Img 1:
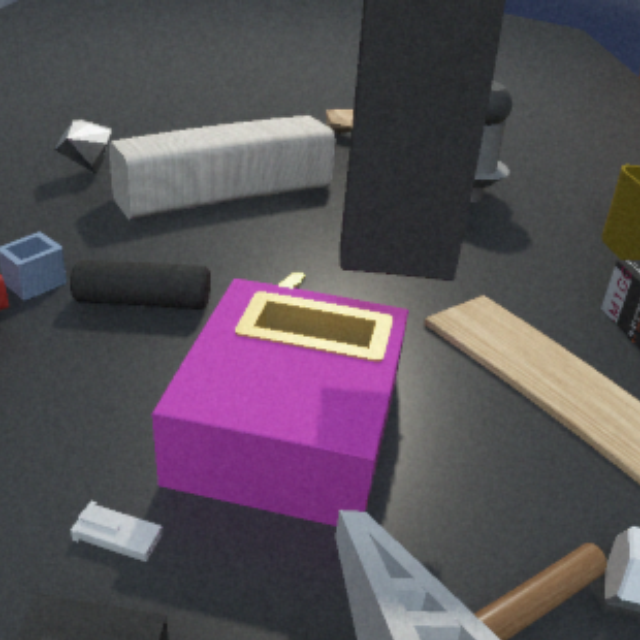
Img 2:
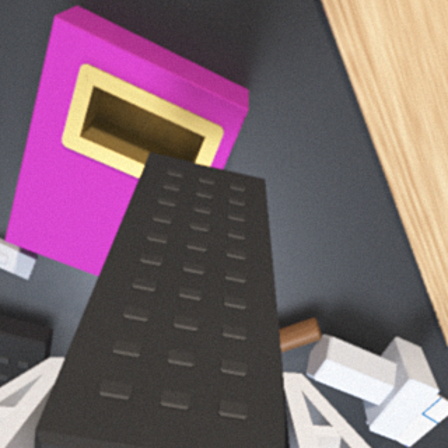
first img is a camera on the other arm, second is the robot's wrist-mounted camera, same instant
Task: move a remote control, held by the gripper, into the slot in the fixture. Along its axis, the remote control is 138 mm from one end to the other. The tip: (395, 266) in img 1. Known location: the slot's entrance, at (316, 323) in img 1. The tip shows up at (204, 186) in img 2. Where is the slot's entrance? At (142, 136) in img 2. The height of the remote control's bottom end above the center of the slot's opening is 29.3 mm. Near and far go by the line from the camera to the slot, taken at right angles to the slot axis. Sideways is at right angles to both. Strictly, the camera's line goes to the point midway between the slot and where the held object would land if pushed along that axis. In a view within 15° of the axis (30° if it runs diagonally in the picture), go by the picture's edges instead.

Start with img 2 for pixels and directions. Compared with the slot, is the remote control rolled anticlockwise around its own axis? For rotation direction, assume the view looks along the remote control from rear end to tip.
Yes

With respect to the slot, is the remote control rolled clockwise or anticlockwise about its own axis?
Anticlockwise

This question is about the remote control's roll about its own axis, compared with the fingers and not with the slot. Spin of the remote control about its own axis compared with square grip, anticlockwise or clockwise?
Clockwise
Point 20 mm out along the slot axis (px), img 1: (320, 277)
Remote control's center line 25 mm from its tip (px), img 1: (405, 202)
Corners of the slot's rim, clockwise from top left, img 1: (266, 300), (376, 320), (369, 348), (253, 326)
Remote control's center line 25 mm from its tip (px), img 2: (200, 214)
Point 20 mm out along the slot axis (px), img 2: (134, 152)
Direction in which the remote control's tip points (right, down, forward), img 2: [-0.01, -0.60, 0.80]
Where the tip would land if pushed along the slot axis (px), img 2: (208, 160)
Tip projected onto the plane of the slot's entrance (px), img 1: (385, 333)
